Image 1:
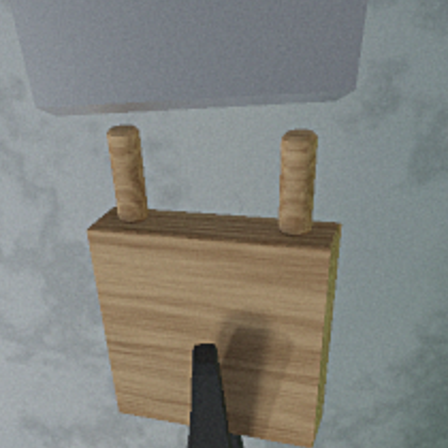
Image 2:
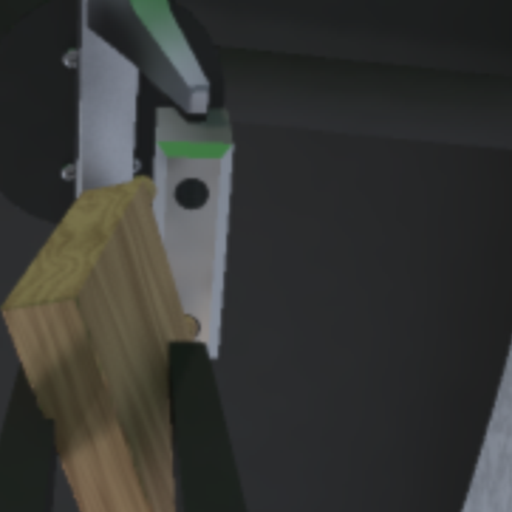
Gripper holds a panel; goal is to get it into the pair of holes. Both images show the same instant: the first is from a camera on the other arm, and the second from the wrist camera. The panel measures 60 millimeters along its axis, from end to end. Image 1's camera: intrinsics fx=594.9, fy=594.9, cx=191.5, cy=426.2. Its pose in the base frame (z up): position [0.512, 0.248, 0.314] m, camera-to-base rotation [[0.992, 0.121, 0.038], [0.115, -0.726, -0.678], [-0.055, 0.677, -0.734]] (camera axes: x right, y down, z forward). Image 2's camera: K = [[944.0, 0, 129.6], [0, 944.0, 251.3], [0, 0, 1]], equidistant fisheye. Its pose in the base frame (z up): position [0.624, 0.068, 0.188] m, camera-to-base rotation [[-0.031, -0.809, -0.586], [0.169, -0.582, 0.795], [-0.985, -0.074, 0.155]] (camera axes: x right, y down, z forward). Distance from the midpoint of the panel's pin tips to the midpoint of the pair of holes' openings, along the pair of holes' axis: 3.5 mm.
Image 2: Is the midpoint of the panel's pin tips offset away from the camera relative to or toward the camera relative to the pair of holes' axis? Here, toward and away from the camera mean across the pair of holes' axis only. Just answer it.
Toward
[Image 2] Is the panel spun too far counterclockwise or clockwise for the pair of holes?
Counterclockwise
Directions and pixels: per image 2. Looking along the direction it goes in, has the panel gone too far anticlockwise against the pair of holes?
Yes
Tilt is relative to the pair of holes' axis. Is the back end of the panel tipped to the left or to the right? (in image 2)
left
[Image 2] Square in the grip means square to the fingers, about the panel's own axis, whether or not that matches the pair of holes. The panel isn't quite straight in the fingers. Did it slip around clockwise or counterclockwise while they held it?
It slipped around counterclockwise, 18 degrees.
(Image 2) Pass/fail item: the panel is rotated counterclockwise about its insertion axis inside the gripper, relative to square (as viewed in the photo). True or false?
True
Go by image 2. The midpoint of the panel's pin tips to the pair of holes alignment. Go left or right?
Right
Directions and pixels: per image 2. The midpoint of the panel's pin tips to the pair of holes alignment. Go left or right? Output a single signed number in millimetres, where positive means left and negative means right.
-5
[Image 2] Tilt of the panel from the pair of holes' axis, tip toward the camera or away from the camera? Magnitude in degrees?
1° away
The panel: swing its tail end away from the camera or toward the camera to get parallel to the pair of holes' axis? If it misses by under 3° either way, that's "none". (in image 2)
none
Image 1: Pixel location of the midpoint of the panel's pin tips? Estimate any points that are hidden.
(207, 130)
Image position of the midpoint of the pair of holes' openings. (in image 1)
(190, 96)
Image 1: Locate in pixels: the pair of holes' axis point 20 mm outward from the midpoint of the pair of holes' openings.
(197, 208)
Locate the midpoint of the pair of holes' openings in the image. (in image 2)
(188, 263)
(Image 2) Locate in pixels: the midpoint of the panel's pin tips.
(164, 259)
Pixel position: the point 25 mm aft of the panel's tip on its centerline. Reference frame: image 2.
(138, 320)
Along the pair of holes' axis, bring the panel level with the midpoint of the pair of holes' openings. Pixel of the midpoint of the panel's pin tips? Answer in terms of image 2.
(164, 251)
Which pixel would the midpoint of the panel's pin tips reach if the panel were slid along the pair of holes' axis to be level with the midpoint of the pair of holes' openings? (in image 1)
(206, 107)
